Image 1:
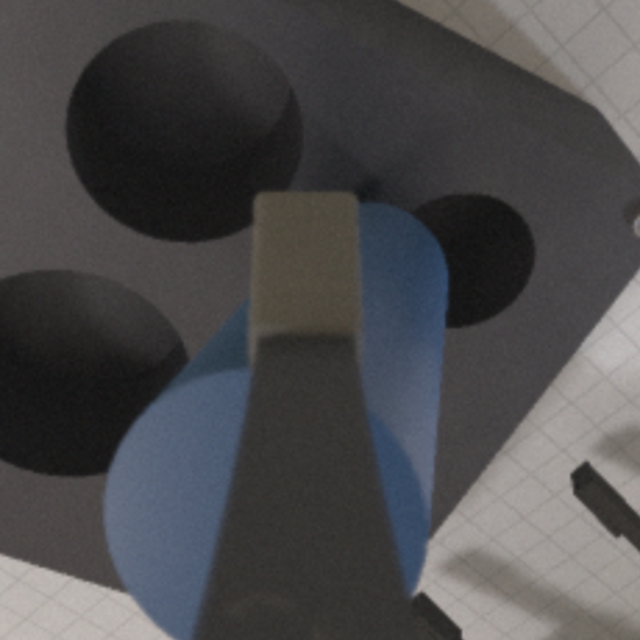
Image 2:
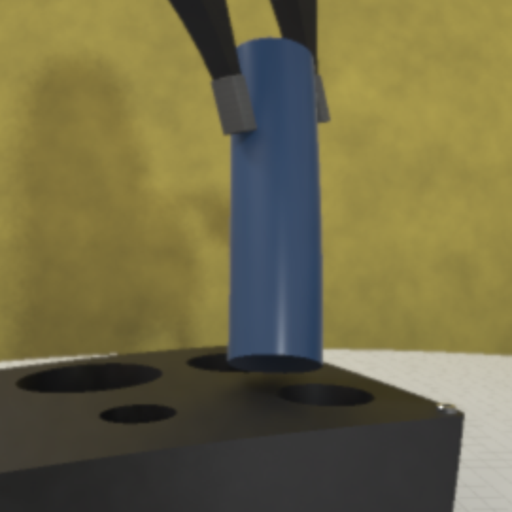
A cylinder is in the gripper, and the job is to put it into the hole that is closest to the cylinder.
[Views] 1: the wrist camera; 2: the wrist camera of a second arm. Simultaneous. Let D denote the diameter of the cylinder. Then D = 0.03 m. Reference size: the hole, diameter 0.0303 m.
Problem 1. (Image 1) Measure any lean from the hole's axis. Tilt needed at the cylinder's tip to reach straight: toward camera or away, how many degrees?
Toward, 21°
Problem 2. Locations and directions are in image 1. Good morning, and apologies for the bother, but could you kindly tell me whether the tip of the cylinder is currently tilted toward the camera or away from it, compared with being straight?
Away
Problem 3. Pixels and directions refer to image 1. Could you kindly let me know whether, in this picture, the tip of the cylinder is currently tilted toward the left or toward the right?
The tip is tilted toward the right.
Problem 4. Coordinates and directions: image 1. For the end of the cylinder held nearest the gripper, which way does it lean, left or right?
left
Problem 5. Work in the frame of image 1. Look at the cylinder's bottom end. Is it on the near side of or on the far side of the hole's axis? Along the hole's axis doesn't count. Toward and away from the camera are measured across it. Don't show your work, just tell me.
near side
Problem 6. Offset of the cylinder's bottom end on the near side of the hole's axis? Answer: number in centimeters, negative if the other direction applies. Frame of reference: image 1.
0.61
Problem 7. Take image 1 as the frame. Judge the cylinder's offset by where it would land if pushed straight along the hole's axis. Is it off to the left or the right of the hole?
left
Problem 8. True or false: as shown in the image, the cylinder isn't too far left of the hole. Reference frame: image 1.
False
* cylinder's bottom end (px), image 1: [368, 281]
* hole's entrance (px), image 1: [458, 263]
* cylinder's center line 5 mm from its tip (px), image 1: [366, 286]
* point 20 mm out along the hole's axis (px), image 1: [478, 316]
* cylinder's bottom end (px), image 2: [275, 364]
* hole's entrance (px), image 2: [324, 394]
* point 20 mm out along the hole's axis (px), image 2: [326, 328]
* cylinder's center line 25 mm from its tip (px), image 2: [276, 289]
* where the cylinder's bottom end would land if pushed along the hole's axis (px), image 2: [275, 385]
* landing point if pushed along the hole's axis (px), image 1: [364, 264]
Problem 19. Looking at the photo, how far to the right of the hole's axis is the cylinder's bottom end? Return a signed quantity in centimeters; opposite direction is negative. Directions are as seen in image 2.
-1.55
